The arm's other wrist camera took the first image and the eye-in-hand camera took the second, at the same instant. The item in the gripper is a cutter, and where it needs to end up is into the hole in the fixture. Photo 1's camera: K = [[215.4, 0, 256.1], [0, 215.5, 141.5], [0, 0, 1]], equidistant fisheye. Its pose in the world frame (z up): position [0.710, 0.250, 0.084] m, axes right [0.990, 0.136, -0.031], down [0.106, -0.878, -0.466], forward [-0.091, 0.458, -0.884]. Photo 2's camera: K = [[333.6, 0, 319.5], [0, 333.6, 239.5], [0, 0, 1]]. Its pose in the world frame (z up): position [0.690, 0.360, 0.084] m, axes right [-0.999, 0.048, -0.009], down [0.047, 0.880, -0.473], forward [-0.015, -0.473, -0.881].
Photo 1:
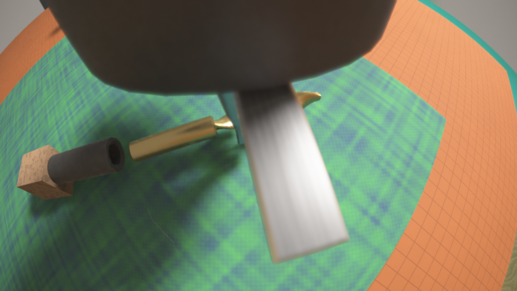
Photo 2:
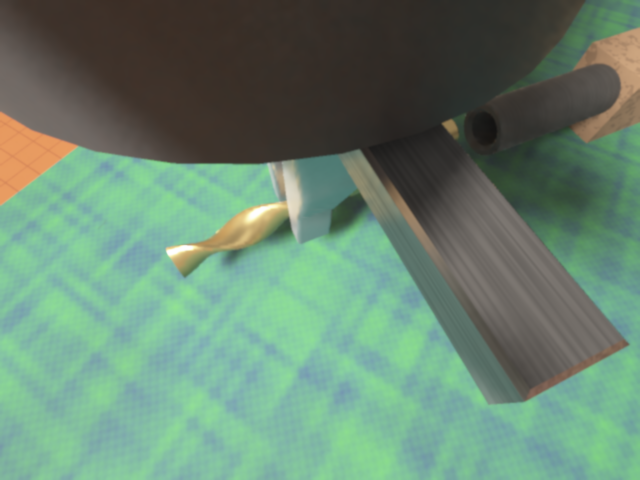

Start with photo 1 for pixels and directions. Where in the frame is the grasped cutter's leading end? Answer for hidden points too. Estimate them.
x=132, y=152

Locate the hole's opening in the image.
x=116, y=154

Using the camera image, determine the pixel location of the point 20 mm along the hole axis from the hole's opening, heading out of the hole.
x=149, y=145

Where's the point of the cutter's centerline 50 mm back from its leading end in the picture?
x=232, y=120

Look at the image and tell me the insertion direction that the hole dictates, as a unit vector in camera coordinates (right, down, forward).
[-0.97, 0.21, -0.08]

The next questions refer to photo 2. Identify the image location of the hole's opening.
x=481, y=130

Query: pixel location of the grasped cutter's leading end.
x=449, y=130

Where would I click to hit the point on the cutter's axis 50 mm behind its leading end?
x=315, y=195

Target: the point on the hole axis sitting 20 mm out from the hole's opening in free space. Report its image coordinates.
x=429, y=148

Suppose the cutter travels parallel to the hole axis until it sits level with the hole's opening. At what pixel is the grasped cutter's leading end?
x=478, y=120

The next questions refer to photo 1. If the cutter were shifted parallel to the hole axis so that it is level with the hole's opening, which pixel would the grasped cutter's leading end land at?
x=113, y=157

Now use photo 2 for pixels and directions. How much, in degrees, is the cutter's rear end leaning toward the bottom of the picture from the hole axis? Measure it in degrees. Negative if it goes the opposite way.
+6

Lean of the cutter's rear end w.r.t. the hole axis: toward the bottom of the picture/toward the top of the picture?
down

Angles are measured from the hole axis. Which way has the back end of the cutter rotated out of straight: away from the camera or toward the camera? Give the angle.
Toward the camera, 3°

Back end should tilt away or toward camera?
away

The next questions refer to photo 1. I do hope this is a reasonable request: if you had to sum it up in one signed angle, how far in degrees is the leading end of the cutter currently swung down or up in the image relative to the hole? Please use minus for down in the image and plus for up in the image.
-5°

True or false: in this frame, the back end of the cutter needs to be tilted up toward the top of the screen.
False

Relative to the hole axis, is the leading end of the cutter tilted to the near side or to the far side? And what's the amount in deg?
near side, 4 degrees
